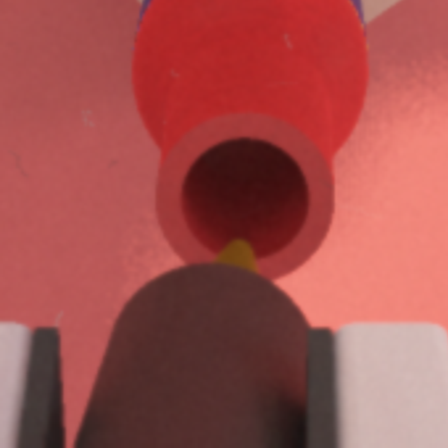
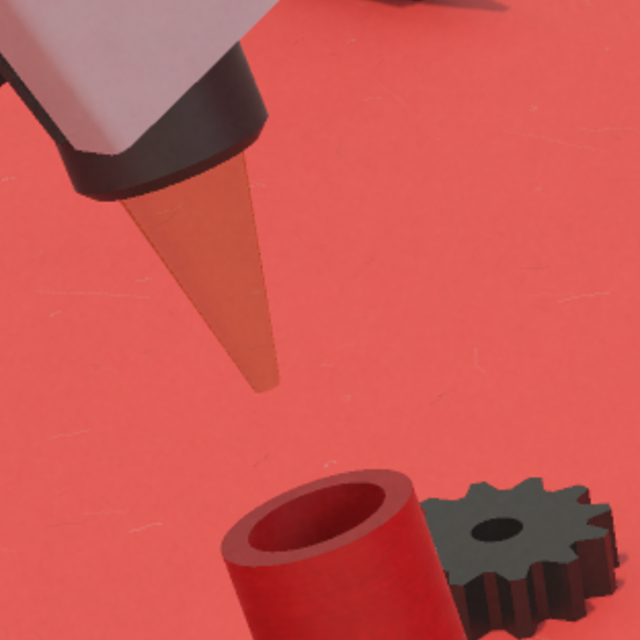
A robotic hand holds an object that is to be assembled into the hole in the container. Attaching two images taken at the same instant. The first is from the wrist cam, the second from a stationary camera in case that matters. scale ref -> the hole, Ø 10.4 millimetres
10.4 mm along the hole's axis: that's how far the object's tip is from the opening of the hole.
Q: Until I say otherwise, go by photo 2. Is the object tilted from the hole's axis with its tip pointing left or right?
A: Right

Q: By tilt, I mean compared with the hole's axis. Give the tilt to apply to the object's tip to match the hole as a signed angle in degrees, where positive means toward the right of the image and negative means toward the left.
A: -2°

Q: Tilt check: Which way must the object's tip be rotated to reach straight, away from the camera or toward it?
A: The tip must be rotated 4° away from the camera.

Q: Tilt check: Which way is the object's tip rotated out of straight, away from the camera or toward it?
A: The tip is rotated 4° toward the camera.

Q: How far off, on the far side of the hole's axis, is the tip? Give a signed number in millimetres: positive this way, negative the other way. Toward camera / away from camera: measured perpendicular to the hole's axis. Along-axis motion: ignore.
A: 0
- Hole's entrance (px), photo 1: [245, 199]
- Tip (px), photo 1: [239, 252]
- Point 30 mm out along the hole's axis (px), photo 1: [238, 371]
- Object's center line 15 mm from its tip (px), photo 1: [218, 342]
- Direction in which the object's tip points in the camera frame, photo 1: [0.08, -0.14, 0.99]
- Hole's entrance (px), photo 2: [316, 516]
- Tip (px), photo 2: [267, 387]
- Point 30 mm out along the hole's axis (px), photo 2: [179, 135]
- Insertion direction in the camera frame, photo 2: [0.28, 0.91, 0.31]
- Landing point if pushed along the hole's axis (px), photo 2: [314, 516]
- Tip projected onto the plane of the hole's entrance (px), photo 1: [241, 199]
